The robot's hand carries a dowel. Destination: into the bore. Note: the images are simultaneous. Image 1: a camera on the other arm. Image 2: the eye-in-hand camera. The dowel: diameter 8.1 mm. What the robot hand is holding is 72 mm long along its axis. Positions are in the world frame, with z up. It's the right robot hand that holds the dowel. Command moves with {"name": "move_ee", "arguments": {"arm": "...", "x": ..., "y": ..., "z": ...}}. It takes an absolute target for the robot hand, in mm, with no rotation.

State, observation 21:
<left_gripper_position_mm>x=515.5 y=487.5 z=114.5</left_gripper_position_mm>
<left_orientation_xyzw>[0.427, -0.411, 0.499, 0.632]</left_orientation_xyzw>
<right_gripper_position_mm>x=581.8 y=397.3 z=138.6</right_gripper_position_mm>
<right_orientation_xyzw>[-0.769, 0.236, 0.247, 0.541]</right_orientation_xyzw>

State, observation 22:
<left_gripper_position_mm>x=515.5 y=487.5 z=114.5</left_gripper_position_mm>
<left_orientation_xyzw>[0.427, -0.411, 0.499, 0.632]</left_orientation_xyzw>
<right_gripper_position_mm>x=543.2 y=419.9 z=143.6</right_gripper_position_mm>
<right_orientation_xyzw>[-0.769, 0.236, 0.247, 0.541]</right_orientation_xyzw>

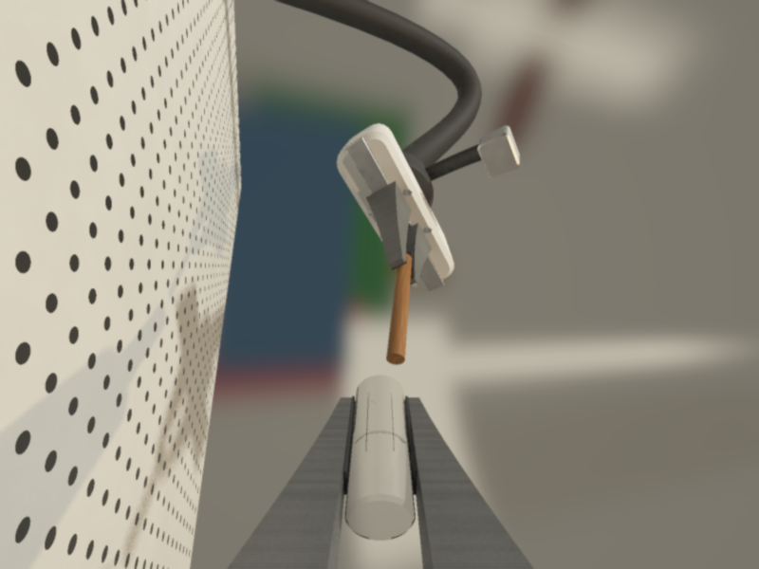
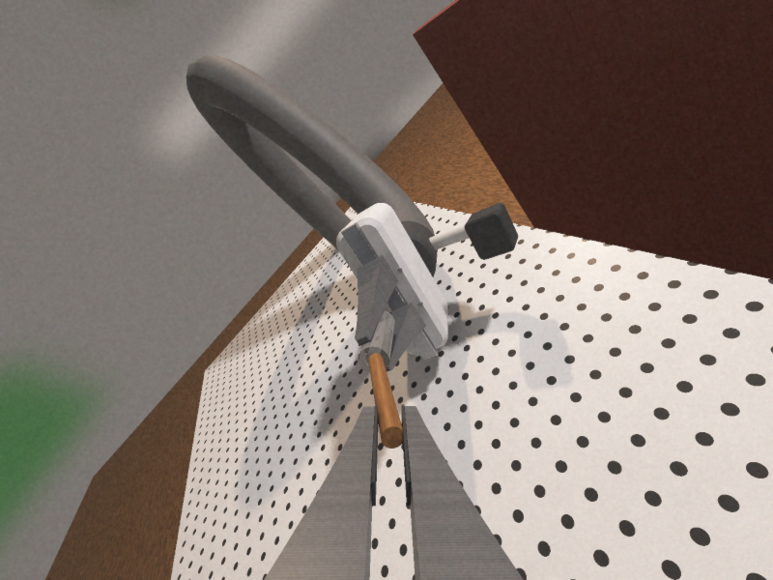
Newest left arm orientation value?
[0.427, -0.411, 0.499, 0.632]

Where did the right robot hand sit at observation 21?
x=581.8 y=397.3 z=138.6
